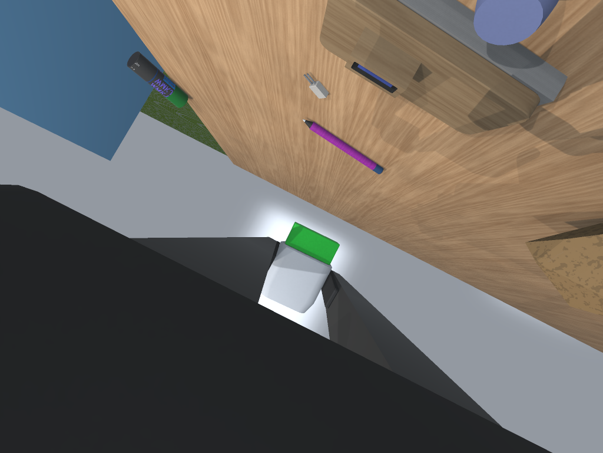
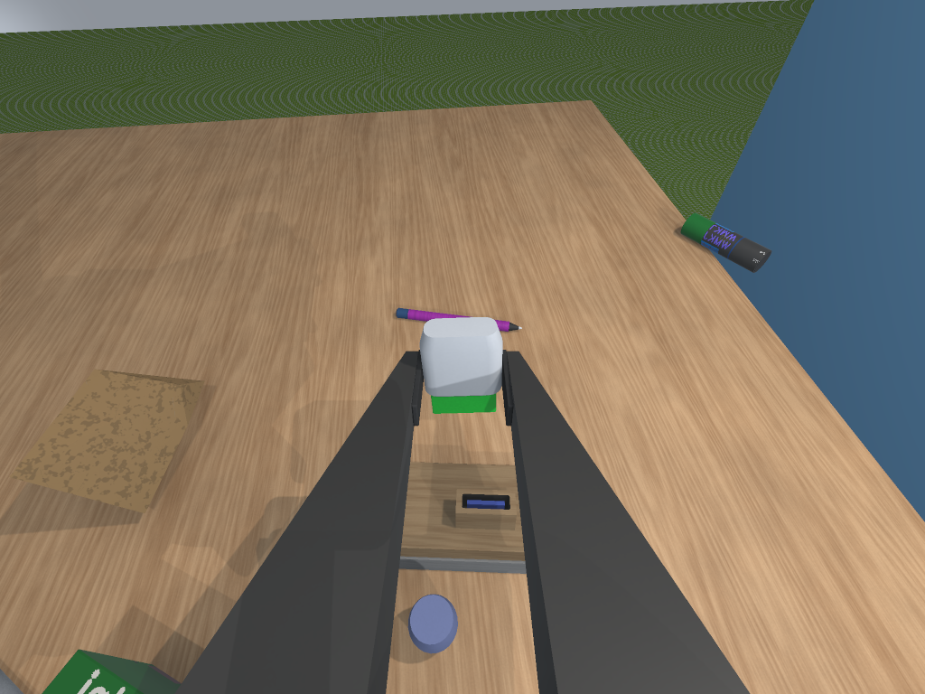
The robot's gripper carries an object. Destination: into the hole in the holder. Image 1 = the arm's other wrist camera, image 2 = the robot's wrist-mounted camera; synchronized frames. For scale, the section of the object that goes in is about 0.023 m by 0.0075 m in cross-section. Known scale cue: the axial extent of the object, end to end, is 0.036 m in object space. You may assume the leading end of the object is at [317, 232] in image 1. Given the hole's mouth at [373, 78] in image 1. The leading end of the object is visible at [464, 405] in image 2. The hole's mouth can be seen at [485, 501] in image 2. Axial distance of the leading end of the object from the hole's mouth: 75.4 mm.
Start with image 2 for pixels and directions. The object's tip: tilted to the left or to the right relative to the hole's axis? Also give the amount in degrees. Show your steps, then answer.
Tip at [464, 405]
30 mm back along its center line: [461, 342]
If it were straight, that would be at [464, 339]
The difference has a component of 3.4 px to the left
At about 3.06 px/mm, that's 3.4 / 3.06 = 1.1 mm
Its tail end leans asin(1.1 / 30) = 2° that way, so its tip points to the right
Answer: Right, 2 deg
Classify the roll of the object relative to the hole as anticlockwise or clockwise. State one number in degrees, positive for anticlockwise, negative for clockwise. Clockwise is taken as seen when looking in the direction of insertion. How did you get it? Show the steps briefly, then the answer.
Across its tip, its midline runs from [433, 406] to [495, 404]
Matched to the hole, that would run from [433, 405] to [495, 405]
So it's rolled about 2° anticlockwise
Answer: 2
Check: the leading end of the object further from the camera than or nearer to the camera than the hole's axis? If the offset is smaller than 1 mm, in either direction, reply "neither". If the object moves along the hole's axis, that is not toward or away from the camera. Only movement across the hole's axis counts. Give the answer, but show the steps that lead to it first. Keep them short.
Image 2: tip at [464, 405], hole at [485, 501]
Image 1: tip at [317, 232], hole at [373, 78]
Let g be the gap along the axis, d the offset away from image 2's camera, and s the offset to the right in image 2
s ≈ -10.3 mm
In image 2 it looks 32.7 mm out along the axis: 0.56 g + 0.83 d + 0.03 s = 32.7
In image 1 it looks 65.9 mm out along the axis: 0.92 g + 0.38 d - 0.04 s = 65.9
Solving: g = 75.9 mm, d = -11.4 mm
Answer: Nearer
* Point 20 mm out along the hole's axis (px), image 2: [487, 476]
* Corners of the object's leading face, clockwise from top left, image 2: [433, 399], [495, 397], [496, 412], [432, 414]
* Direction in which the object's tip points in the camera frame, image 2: [0.04, 0.77, 0.64]
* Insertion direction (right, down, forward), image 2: [0.00, 0.80, 0.60]
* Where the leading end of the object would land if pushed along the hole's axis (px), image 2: [463, 521]
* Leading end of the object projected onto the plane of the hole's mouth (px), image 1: [401, 82]
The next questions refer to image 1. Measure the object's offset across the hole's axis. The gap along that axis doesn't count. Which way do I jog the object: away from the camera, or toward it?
away
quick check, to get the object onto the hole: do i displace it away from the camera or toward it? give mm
away from the camera, 9.6 mm
